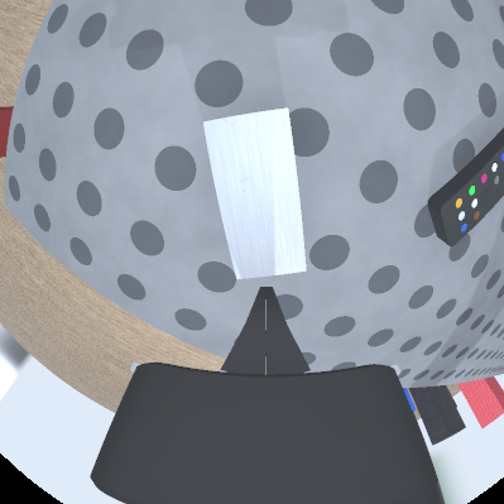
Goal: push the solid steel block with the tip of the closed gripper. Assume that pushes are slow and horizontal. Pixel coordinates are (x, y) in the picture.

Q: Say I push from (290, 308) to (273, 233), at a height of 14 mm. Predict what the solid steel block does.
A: It slides along with almost no turn.
